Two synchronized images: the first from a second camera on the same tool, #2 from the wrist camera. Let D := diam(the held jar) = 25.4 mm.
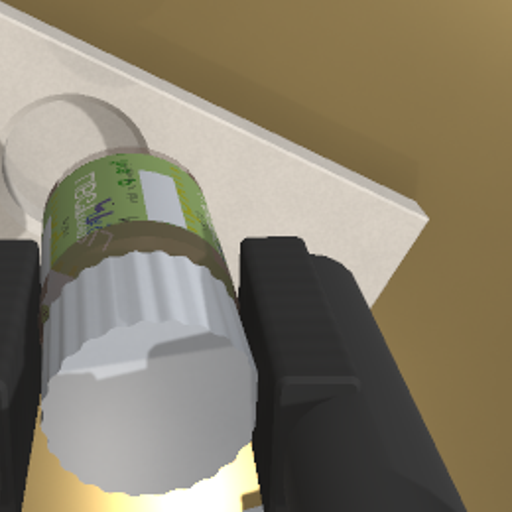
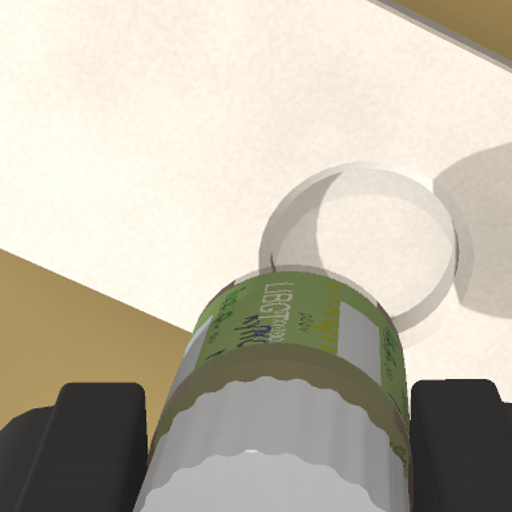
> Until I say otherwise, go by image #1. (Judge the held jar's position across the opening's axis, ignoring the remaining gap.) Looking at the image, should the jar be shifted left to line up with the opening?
Yes
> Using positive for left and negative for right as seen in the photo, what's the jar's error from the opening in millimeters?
-9.8 mm
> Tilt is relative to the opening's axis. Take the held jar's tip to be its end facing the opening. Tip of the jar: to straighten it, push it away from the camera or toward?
Away
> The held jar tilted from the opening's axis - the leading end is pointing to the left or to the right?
left
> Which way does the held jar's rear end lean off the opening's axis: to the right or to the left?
right
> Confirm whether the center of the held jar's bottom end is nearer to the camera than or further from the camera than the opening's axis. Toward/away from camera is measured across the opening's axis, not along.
nearer
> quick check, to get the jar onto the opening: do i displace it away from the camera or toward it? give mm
away from the camera, 3.4 mm
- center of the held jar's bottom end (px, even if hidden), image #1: (124, 213)
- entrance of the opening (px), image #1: (71, 170)
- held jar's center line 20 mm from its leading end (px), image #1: (136, 295)
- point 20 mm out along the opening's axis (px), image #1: (61, 222)
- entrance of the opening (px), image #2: (365, 262)
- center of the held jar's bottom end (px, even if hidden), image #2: (296, 358)
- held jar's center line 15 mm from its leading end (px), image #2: (287, 424)
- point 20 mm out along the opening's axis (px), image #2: (381, 336)
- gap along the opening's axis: 0.0212 m
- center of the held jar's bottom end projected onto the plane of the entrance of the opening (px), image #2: (292, 276)
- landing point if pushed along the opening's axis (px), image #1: (125, 158)
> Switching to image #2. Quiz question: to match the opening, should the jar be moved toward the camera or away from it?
Toward it
